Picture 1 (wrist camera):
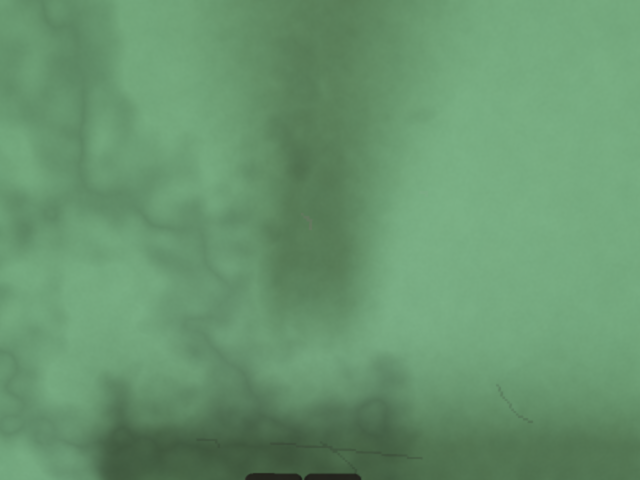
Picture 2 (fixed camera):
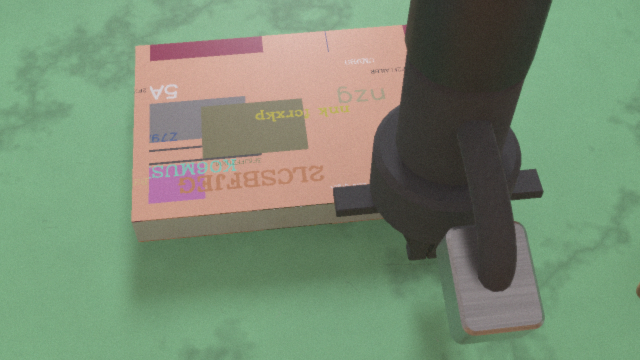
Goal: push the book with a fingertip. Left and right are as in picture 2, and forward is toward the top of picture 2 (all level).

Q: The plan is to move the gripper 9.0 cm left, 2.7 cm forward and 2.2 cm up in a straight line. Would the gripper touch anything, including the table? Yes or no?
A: No
